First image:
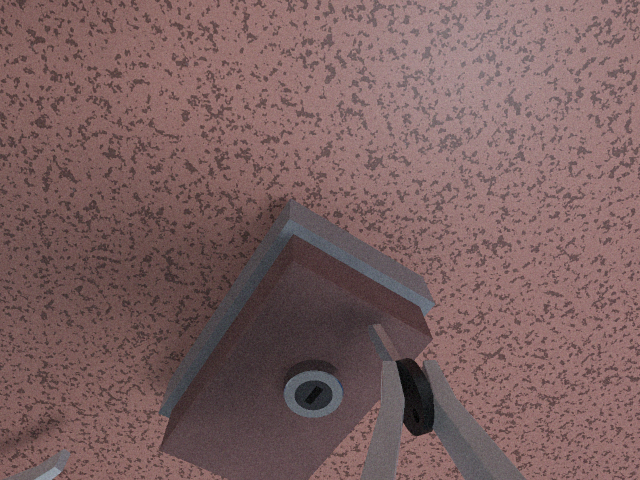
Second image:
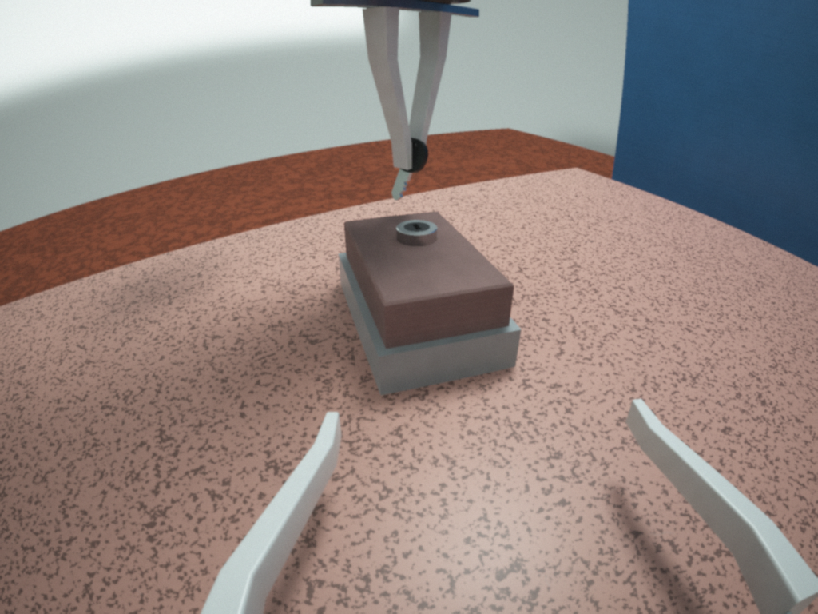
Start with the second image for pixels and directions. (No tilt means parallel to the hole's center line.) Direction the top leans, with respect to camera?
Away from the camera.
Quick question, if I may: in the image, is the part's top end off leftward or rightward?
It is off 19° rightward.
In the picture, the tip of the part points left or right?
left
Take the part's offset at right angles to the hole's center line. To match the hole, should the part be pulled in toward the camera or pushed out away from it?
Pulled in
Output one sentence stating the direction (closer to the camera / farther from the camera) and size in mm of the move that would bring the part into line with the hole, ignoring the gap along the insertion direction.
Move it 36 mm closer to the camera.
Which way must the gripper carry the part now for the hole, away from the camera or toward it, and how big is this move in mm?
Toward the camera, 36 mm.
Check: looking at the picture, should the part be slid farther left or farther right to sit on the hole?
Farther right
